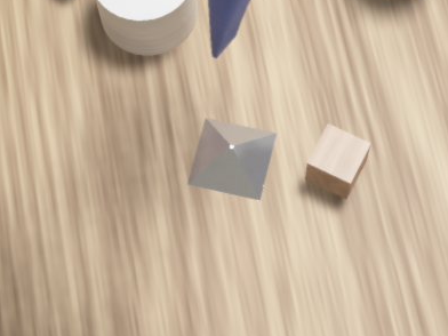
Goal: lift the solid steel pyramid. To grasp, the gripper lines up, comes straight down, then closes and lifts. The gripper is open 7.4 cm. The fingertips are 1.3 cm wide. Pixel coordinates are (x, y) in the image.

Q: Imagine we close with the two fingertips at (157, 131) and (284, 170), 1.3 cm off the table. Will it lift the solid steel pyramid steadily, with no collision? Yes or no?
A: No
